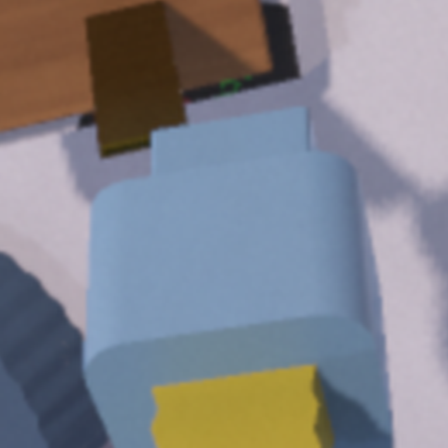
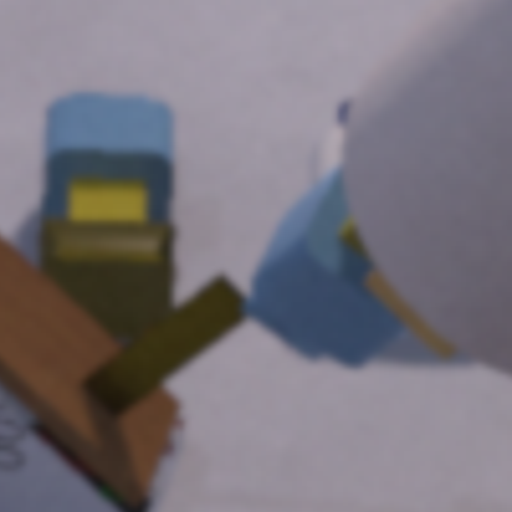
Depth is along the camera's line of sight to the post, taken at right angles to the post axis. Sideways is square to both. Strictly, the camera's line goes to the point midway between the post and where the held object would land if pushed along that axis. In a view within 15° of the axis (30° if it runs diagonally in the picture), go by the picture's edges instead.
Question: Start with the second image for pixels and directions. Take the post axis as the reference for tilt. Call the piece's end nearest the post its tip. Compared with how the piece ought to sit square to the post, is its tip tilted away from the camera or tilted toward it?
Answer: Away from the camera

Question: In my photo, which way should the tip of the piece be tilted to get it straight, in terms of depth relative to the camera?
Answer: Toward the camera

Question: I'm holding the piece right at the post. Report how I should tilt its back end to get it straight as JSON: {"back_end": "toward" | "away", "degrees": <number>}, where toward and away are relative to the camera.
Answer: {"back_end": "away", "degrees": 19.9}

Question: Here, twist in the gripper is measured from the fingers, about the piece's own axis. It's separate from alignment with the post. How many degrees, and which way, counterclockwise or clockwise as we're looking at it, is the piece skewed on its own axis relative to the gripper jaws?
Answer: 10.1 degrees counterclockwise

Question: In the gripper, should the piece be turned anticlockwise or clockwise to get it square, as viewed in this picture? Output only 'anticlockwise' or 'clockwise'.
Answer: clockwise

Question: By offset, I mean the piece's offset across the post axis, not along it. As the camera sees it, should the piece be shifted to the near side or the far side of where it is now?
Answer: the near side

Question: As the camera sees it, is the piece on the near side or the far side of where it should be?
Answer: the far side

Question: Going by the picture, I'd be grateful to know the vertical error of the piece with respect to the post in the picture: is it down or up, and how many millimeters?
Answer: Down, 7 mm
